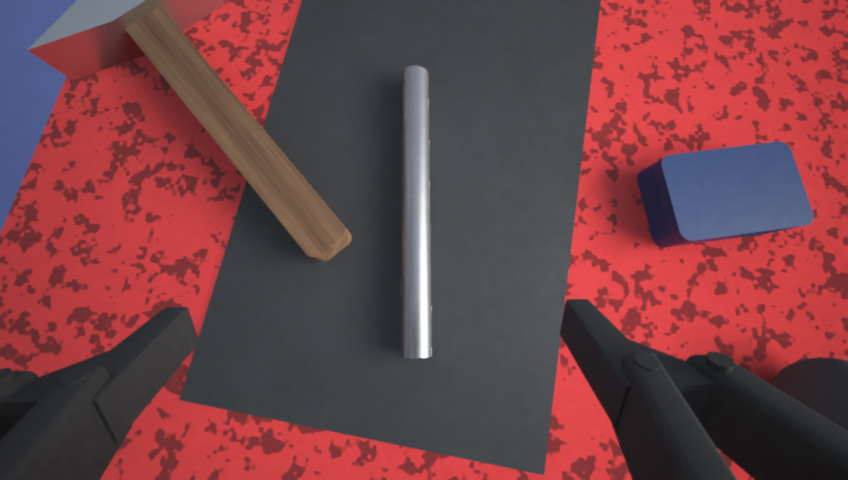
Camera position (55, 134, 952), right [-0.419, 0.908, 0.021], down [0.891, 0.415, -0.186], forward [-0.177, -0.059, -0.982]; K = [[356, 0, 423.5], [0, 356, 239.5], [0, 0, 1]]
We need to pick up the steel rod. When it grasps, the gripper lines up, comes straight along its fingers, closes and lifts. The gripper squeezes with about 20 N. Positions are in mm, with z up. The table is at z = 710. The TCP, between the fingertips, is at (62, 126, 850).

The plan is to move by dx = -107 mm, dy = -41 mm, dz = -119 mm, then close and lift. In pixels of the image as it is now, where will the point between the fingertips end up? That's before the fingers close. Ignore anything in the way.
(414, 138)

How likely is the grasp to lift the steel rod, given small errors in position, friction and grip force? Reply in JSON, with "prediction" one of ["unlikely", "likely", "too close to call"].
{"prediction": "unlikely"}

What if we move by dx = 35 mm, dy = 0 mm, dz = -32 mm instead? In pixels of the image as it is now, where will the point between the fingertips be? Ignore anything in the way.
(345, 411)
